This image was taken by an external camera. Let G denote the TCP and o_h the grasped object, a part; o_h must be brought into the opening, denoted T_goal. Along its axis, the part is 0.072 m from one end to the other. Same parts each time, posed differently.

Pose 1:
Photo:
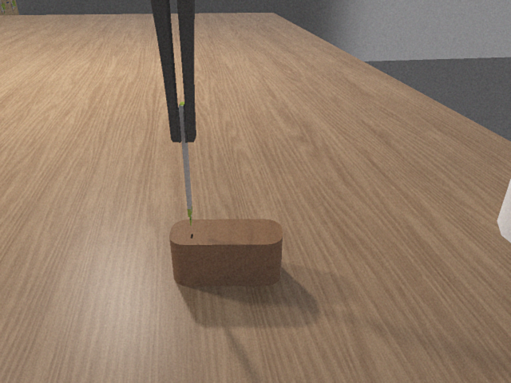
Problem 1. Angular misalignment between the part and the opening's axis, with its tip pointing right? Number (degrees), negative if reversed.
0

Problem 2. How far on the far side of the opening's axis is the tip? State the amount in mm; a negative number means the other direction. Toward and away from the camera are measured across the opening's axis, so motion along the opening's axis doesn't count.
0.0

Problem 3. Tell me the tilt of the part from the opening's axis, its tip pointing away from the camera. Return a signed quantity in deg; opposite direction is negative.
0

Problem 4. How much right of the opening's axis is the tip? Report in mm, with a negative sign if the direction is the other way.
0.0
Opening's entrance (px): (191,236)

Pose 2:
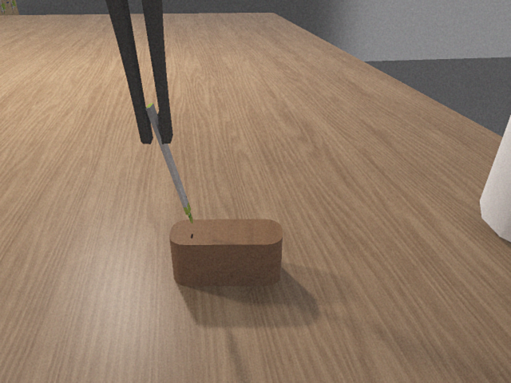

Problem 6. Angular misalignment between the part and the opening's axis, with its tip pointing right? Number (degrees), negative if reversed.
+13

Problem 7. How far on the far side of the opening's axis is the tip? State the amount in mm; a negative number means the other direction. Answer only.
+0.5

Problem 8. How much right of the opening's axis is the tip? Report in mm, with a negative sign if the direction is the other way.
+0.9
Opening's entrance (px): (191,236)

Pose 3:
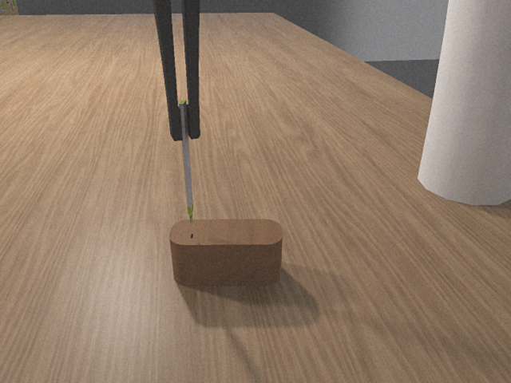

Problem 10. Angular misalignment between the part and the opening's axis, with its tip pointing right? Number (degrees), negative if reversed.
0

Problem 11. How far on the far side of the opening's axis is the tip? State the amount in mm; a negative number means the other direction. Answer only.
+1.1

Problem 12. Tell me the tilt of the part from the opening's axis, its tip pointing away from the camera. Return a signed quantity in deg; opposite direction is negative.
-1

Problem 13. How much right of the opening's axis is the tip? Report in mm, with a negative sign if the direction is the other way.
+0.3
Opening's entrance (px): (191,236)

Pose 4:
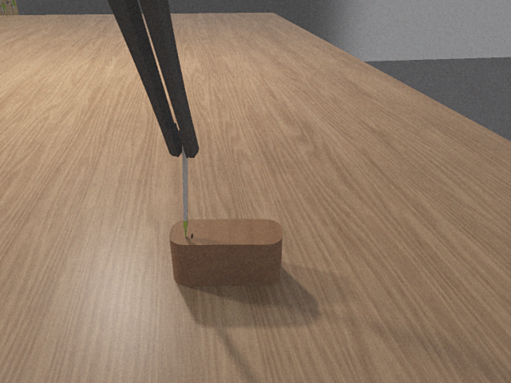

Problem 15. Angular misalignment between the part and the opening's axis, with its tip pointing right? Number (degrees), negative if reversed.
-4

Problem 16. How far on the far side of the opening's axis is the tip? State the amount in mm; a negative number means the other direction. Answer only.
-0.6

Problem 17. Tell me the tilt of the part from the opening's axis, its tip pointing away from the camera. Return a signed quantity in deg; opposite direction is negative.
0

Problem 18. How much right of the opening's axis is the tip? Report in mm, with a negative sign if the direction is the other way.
-3.5
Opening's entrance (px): (191,236)
